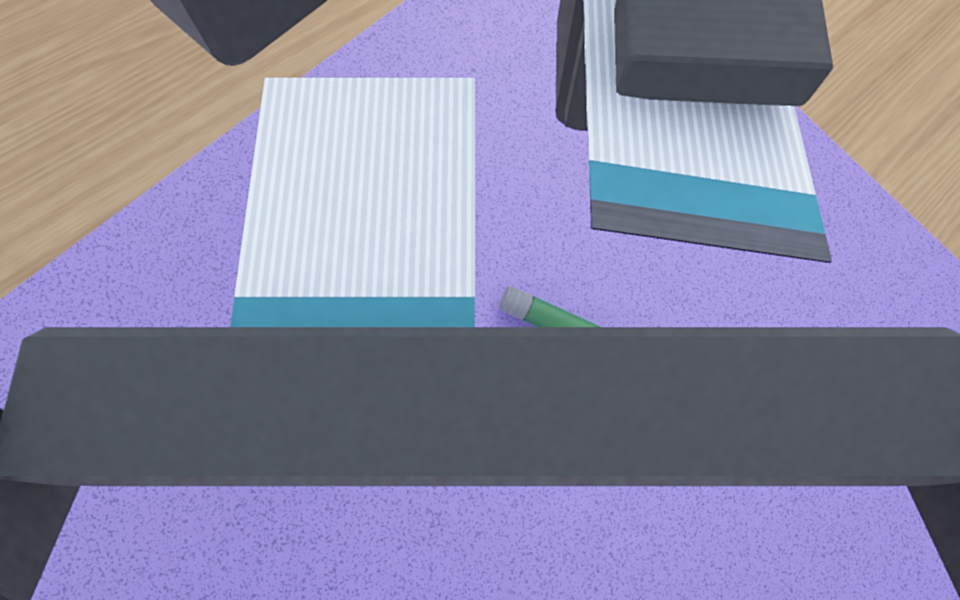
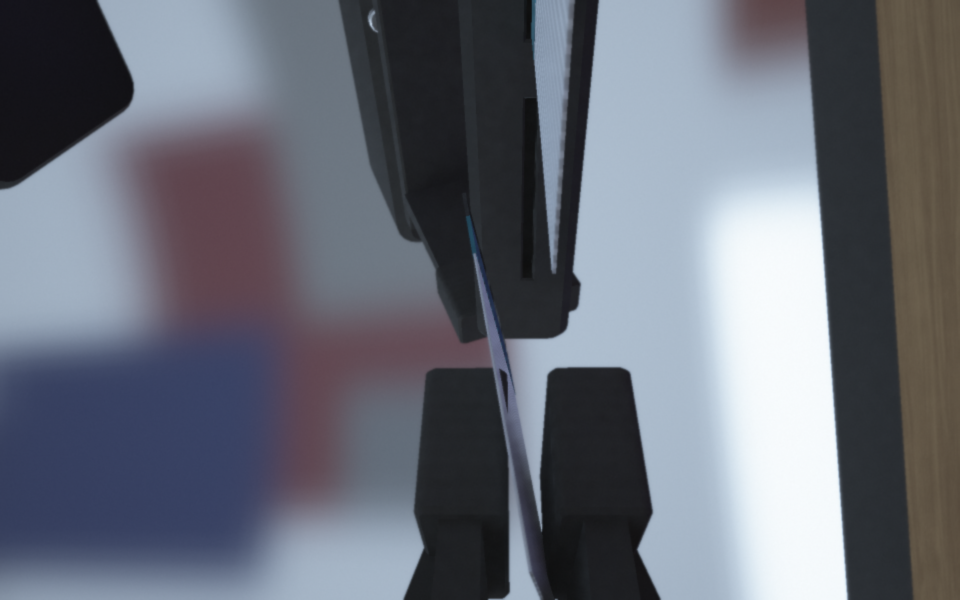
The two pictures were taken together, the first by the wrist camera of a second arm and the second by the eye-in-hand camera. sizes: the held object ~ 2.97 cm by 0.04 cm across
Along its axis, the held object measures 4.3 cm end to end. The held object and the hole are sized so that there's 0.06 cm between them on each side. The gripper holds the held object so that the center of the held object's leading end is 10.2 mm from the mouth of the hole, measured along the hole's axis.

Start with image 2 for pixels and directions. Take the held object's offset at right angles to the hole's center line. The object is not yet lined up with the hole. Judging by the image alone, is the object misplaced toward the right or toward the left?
Toward the left

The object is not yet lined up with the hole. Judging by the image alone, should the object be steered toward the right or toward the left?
Toward the right

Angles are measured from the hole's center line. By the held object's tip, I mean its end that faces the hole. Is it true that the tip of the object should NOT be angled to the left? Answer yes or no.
yes

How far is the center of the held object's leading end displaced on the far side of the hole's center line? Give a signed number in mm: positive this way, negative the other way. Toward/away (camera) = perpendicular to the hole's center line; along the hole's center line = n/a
4.6

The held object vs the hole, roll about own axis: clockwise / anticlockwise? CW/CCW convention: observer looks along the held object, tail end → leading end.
Anticlockwise

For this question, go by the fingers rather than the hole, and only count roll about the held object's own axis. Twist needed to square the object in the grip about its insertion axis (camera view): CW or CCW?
CW

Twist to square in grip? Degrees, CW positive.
+8°

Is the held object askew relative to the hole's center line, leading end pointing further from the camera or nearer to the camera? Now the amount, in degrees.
Nearer, 3 degrees

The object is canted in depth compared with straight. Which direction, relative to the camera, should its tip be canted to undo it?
Away from the camera
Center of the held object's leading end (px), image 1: [713, 245]
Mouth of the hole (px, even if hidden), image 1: [668, 344]
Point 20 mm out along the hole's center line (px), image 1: [653, 197]
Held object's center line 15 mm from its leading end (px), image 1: [700, 147]
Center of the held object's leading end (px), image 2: [486, 275]
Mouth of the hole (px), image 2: [529, 200]
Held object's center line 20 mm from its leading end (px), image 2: [510, 403]
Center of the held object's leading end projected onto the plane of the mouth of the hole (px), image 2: [487, 226]
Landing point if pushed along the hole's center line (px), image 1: [725, 329]
